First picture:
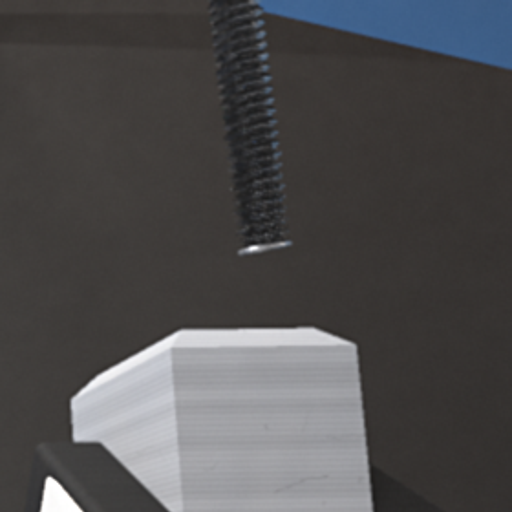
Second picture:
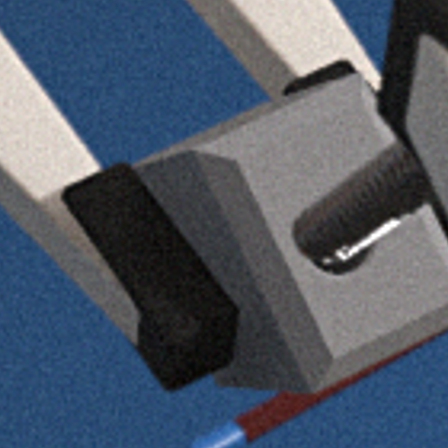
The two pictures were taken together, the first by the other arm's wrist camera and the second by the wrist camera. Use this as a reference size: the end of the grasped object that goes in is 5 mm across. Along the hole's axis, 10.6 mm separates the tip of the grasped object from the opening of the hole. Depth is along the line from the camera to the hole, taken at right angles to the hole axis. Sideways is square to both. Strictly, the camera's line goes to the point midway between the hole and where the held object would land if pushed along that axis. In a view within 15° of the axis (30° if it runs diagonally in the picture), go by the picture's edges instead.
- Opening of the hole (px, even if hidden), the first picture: x=206, y=355
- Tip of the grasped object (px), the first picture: x=264, y=250
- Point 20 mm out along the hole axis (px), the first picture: x=191, y=175
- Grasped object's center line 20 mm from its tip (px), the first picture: x=241, y=57
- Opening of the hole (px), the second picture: x=337, y=239
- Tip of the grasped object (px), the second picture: x=319, y=236
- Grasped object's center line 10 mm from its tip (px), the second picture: x=378, y=195
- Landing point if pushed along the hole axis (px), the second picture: x=268, y=243
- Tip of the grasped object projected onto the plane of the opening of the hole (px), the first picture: x=273, y=348

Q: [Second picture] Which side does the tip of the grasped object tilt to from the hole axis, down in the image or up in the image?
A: Down

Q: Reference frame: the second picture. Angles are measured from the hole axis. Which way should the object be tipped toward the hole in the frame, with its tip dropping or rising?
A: rising

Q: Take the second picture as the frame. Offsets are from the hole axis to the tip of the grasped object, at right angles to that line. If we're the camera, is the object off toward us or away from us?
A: toward us

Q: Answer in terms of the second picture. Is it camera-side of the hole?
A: Yes.

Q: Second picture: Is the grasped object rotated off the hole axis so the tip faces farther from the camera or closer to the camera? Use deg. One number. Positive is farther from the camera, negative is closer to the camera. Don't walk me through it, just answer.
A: -6
